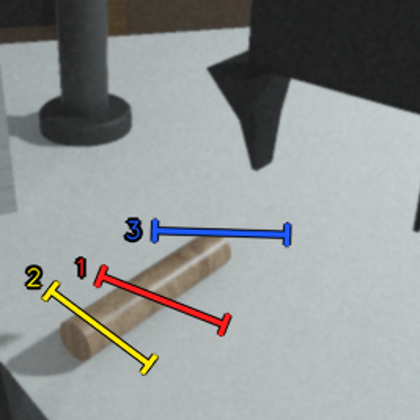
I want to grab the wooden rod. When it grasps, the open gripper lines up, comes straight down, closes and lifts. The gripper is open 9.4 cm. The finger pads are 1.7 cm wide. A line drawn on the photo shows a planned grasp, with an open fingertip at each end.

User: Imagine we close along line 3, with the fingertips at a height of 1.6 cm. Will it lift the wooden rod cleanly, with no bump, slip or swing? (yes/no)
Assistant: no
